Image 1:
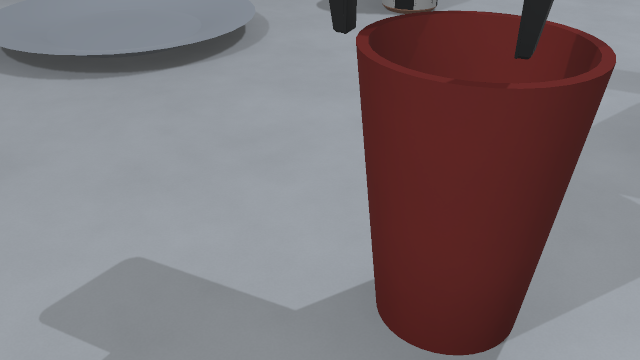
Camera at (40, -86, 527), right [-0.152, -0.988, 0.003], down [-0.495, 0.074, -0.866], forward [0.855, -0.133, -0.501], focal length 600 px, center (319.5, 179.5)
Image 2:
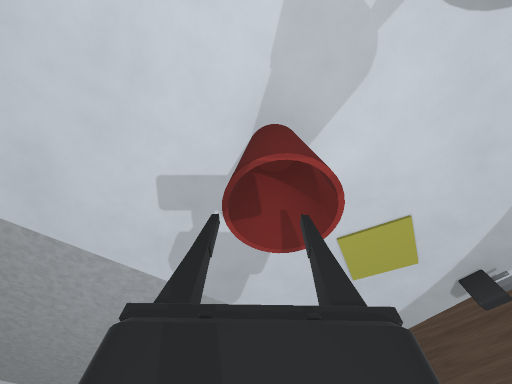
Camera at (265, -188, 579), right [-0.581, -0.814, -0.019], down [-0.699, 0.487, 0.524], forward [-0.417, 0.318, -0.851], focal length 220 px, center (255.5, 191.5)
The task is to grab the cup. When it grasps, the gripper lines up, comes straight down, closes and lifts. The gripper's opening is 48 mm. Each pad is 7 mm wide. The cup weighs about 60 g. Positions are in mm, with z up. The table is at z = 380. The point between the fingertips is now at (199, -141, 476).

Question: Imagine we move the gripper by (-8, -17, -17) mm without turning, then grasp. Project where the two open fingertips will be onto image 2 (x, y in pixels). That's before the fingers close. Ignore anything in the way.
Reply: (250, 198) and (325, 198)

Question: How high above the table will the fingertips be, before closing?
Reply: 79 mm

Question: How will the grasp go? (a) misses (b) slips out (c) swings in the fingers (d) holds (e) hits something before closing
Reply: e

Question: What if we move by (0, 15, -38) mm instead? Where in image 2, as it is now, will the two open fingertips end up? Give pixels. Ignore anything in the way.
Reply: (212, 195) and (276, 196)

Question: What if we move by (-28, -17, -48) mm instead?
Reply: (267, 193) and (326, 194)

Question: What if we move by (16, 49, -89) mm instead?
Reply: (185, 173) and (234, 173)

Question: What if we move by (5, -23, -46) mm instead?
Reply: (249, 161) and (315, 161)

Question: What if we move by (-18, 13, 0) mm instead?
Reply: (222, 245) and (296, 246)

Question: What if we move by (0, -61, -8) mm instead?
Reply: (308, 157) and (399, 158)

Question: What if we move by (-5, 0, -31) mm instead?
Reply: (230, 196) and (297, 196)

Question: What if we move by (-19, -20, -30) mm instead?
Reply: (264, 196) and (331, 197)
